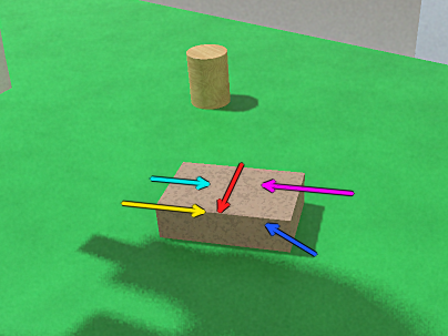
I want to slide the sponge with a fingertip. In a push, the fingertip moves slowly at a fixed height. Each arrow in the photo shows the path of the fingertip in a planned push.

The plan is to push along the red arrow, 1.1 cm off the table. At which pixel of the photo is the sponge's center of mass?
(233, 204)

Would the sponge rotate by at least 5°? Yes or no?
Yes
